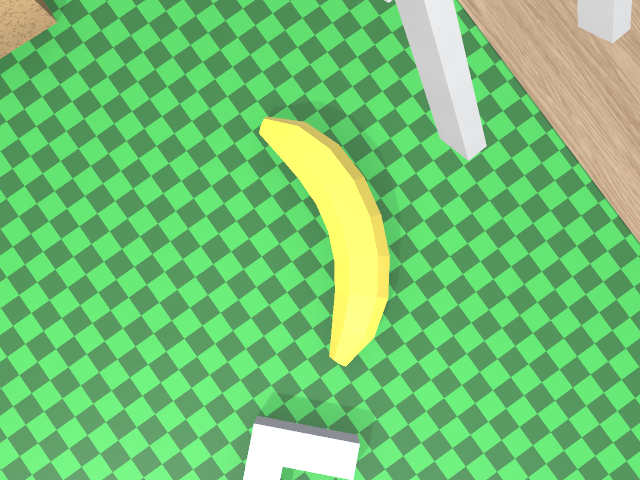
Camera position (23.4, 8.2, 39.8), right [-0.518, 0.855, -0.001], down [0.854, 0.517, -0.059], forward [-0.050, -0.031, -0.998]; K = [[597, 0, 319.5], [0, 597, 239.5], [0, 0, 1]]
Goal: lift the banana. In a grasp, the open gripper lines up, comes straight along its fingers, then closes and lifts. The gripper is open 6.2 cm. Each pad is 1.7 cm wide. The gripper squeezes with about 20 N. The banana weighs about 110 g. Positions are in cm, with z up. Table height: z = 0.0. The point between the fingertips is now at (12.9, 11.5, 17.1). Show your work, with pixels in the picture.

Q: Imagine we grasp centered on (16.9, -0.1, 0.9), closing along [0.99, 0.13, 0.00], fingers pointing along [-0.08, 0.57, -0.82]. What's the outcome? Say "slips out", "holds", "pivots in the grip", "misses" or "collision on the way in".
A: Open fingertips: (244, 167) and (282, 82)
Their height above the table: 0.9 cm
Way in: clear.
The fingers overlap it by 0.2 cm from their tips.
They meet a corner or a slope.
That's too steep for friction to hold.
Answer: slips out
